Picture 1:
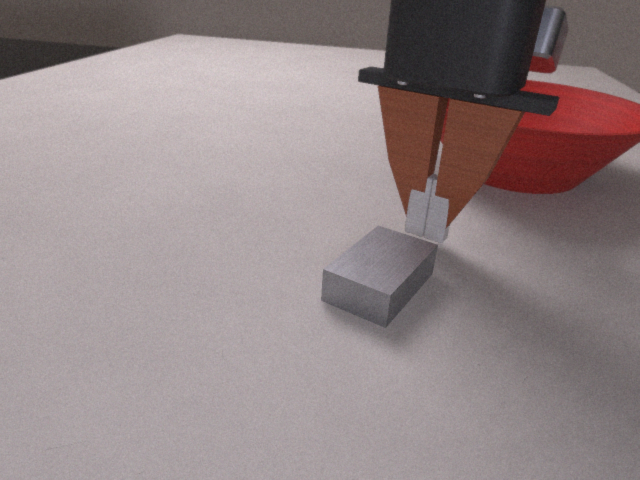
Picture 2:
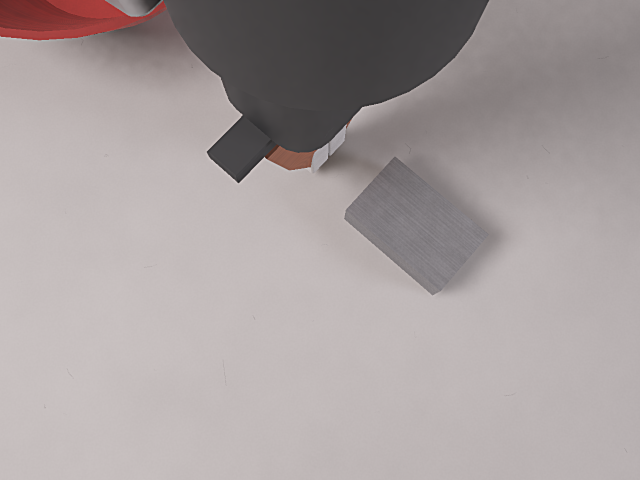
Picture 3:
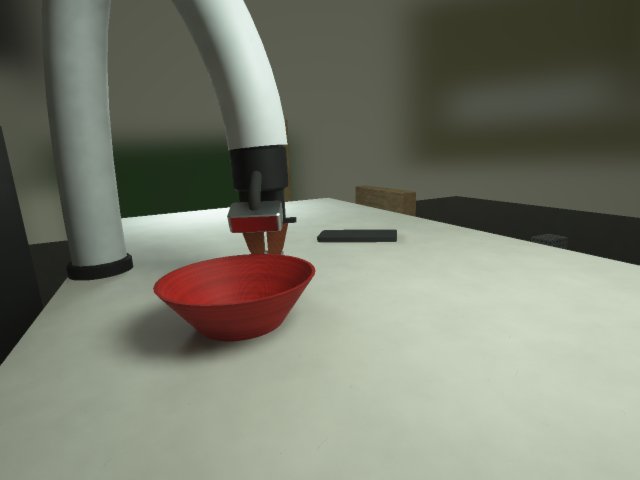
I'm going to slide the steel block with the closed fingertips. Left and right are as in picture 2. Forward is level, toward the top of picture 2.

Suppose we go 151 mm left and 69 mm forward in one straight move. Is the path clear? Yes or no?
No
